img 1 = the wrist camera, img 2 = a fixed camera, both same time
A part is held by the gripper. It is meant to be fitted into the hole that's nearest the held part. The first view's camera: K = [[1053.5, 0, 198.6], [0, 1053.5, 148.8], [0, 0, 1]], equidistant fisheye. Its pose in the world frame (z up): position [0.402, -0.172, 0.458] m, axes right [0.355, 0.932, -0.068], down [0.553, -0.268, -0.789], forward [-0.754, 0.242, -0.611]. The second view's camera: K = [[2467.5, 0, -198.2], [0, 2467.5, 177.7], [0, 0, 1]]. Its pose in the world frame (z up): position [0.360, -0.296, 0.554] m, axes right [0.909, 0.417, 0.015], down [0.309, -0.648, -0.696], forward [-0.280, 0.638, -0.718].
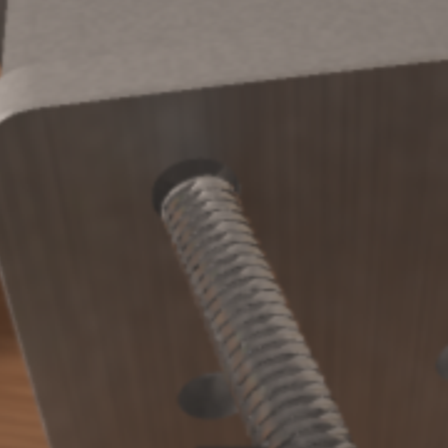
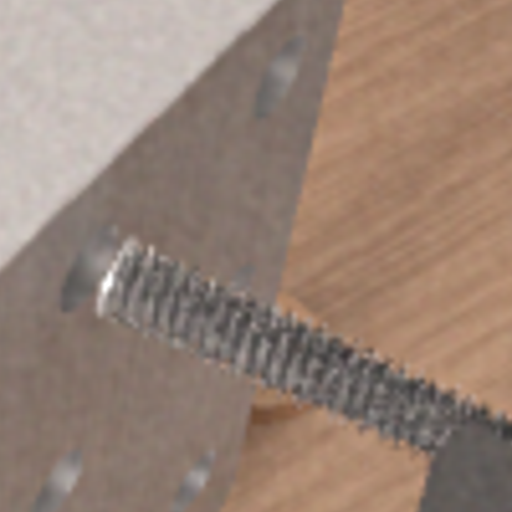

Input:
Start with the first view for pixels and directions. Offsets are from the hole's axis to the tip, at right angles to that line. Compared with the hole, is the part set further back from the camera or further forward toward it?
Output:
Further forward
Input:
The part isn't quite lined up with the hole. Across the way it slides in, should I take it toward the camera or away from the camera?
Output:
away
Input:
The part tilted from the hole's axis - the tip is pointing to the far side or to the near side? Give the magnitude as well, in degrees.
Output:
4° to the near side
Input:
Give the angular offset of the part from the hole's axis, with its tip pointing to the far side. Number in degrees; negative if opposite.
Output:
-4
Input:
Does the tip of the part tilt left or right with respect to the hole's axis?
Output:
Left
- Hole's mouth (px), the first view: (195, 194)
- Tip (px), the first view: (198, 203)
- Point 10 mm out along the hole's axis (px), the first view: (207, 260)
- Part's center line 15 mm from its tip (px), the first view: (245, 313)
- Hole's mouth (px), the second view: (88, 268)
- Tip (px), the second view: (113, 275)
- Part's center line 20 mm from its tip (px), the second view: (320, 369)
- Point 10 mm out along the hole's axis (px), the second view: (181, 322)
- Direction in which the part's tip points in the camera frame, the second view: [-0.87, -0.40, 0.28]
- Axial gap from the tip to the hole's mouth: 3 mm
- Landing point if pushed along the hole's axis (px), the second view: (89, 262)
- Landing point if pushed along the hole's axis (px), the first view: (195, 187)
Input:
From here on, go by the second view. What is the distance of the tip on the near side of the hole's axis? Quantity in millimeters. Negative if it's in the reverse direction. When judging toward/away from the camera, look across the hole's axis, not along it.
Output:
1
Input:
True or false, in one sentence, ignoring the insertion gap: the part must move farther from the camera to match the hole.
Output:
True, it must move farther from the camera.
